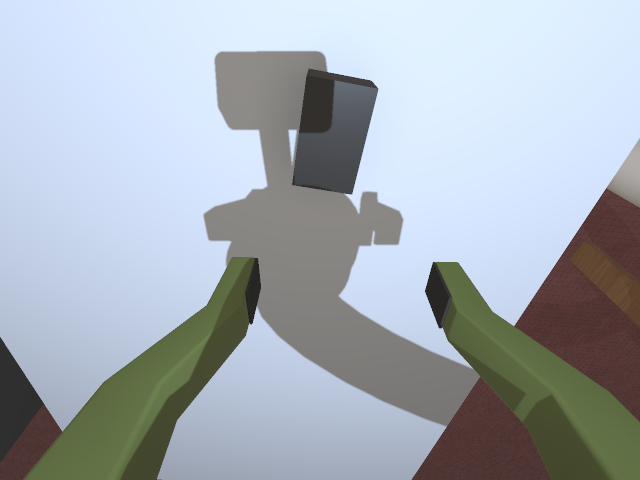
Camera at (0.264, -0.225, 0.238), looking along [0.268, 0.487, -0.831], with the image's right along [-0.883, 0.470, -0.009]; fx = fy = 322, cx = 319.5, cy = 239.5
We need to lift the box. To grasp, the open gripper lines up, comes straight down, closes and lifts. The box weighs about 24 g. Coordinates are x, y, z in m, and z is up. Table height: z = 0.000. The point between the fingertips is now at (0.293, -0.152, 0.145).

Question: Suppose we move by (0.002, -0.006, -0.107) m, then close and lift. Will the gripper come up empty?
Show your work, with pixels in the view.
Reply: Open fingertips: (279, 160) and (377, 162)
Their height above the table: 0.038 m
Way in: clear.
Between the pads: nothing. They close 0.005 m short of it.
Answer: Yes

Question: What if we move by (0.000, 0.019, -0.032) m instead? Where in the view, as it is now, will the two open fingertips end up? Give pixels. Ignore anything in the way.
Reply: (292, 256) and (422, 259)

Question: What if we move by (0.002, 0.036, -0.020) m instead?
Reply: (305, 300) and (436, 303)

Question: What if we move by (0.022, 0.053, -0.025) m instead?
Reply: (288, 325) and (406, 328)

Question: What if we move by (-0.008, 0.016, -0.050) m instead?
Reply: (306, 227) and (427, 229)

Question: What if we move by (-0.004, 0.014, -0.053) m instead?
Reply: (296, 224) and (415, 226)

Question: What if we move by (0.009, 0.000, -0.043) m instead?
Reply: (259, 223) and (387, 226)

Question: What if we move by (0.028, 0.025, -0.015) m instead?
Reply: (246, 310) and (378, 313)

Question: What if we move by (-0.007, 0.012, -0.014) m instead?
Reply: (296, 264) and (445, 268)
